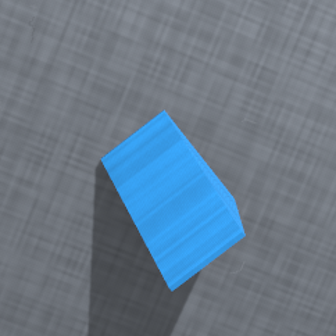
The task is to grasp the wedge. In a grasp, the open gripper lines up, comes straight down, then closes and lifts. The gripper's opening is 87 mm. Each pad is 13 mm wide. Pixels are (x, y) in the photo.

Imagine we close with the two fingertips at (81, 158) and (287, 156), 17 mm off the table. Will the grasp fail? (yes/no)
yes
